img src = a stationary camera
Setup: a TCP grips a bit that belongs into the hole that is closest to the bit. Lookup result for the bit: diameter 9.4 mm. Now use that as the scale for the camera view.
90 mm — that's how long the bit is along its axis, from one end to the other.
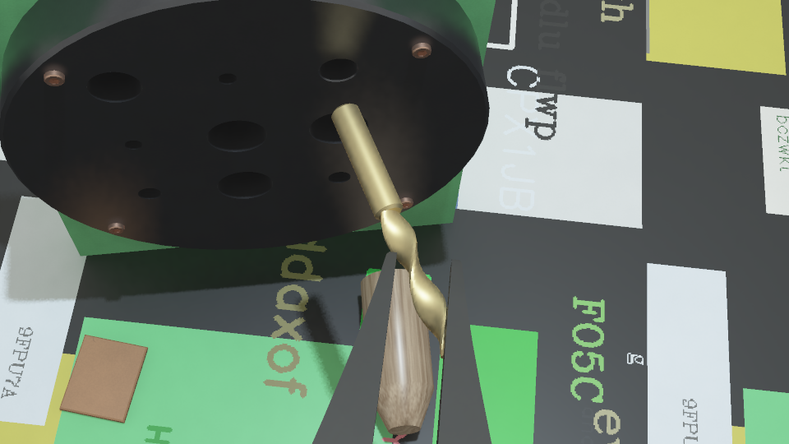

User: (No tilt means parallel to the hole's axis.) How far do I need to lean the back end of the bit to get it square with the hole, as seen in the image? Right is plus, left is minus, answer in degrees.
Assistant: -15°
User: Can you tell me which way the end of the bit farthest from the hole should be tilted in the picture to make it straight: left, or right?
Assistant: Left
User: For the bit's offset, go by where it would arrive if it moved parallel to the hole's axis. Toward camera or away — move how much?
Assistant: 7.5 mm toward the camera.
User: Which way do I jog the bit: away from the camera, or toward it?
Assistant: toward
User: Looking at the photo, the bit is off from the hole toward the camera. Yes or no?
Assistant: No
